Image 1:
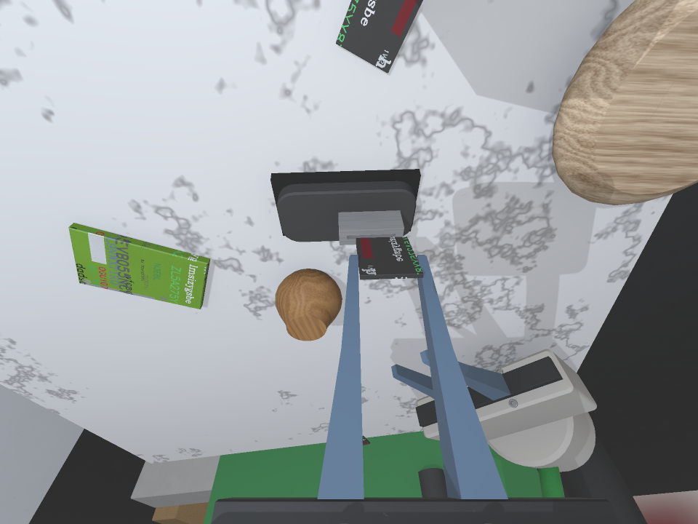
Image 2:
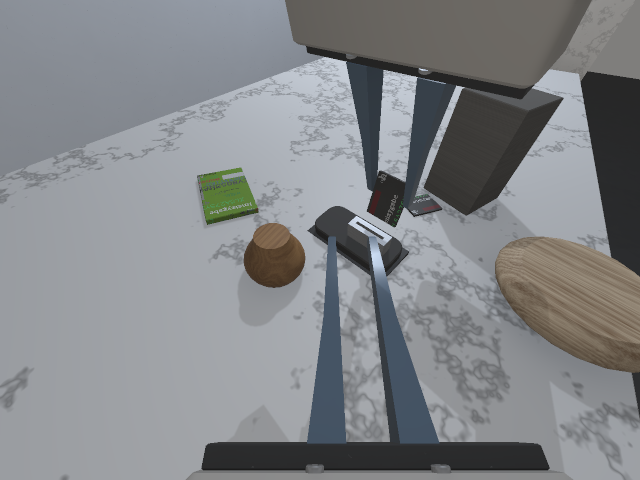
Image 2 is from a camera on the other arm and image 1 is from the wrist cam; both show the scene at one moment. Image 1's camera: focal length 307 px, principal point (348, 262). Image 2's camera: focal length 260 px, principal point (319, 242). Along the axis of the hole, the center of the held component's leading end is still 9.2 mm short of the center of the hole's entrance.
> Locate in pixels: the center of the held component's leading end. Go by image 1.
(381, 239)
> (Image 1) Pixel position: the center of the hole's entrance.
(371, 236)
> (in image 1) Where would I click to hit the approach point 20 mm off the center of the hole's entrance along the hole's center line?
(374, 266)
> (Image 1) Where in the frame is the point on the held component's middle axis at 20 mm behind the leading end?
(387, 260)
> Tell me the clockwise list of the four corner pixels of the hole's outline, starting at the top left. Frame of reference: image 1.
(346, 235), (395, 234), (394, 237), (347, 239)
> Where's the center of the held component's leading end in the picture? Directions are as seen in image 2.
(380, 218)
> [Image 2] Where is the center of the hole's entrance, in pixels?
(369, 230)
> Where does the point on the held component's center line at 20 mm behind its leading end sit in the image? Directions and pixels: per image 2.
(389, 194)
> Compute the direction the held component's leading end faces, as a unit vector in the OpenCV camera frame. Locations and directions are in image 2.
[-0.14, 0.76, 0.64]
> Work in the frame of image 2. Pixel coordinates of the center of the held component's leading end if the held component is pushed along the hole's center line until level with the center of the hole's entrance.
(379, 227)
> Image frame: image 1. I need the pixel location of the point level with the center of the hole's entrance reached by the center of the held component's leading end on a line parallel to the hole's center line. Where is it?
(379, 226)
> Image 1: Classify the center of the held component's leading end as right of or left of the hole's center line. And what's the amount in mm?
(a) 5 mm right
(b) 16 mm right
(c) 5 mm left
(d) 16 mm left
a
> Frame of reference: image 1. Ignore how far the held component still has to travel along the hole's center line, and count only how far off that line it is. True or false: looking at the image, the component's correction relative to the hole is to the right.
False
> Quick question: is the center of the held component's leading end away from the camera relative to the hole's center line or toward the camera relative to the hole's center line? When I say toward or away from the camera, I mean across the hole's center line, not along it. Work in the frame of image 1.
toward
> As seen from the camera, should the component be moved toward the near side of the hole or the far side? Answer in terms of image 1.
far
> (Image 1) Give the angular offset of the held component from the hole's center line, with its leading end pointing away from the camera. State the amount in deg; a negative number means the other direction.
16
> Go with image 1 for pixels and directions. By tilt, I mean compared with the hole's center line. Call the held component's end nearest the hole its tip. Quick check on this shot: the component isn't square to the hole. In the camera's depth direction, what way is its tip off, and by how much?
Away from the camera, 16°
